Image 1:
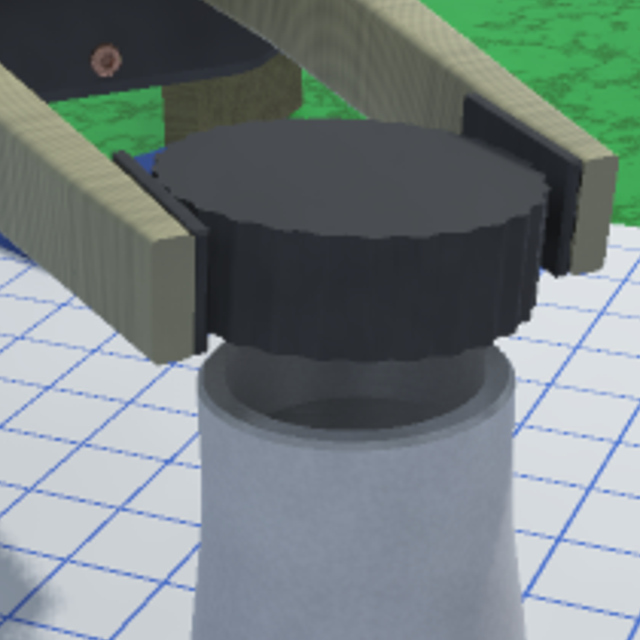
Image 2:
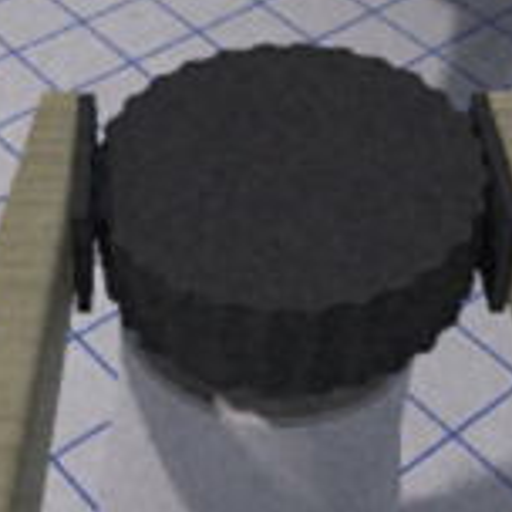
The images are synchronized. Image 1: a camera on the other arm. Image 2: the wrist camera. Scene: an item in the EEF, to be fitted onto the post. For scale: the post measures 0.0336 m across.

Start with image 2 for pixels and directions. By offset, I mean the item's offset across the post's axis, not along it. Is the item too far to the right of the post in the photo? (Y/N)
Y

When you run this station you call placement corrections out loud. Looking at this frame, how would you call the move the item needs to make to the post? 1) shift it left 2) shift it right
1

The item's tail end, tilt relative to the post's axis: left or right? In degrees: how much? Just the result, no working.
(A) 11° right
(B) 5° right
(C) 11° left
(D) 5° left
D

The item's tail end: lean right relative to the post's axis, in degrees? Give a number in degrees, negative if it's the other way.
-5

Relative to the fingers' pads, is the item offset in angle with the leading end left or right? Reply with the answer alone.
right

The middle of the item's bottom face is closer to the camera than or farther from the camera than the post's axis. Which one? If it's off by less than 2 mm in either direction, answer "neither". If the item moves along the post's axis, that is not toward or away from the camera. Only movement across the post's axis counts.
neither

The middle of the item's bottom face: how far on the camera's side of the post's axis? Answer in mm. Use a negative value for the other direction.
1
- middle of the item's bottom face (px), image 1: (342, 286)
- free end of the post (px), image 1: (355, 369)
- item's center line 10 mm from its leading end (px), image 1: (348, 192)
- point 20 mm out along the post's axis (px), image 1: (353, 187)
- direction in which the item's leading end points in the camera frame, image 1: [-0.04, 0.89, 0.45]
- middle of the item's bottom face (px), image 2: (286, 247)
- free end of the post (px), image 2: (270, 301)
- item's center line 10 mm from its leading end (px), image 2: (286, 178)
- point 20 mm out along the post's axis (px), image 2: (285, 168)
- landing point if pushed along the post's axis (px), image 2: (279, 306)
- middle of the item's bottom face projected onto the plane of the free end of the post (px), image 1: (343, 369)

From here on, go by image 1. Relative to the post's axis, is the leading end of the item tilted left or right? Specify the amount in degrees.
left, 4°

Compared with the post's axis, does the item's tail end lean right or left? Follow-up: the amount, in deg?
right, 4°

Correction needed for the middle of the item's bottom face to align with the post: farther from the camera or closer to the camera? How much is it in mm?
0 mm
